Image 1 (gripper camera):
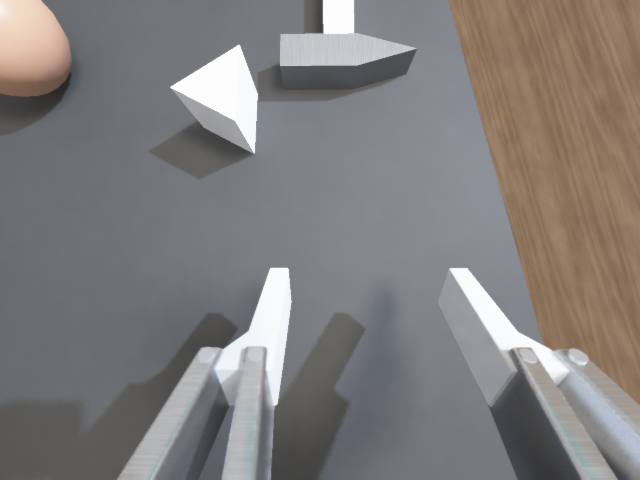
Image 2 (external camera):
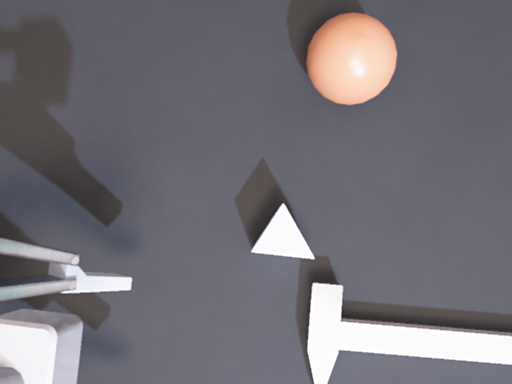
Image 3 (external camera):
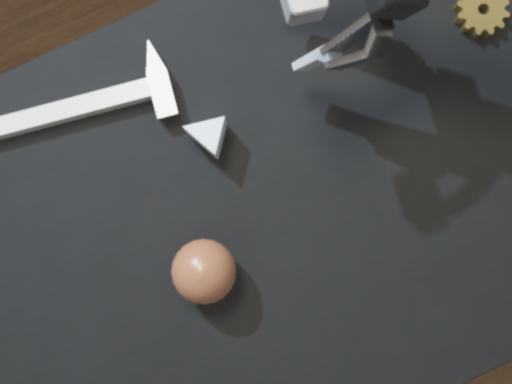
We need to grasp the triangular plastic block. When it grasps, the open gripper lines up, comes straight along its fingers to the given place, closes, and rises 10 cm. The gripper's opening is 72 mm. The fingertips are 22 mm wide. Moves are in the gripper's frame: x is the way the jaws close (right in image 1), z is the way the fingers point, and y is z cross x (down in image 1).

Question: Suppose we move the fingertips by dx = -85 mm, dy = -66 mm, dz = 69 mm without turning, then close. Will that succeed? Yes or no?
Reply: No

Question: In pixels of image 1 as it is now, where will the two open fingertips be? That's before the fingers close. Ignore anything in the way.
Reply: (141, 111) and (271, 111)

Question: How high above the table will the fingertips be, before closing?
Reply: 40 mm

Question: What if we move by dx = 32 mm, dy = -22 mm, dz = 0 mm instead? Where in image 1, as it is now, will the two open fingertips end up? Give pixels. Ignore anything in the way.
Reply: (361, 247) and (532, 247)
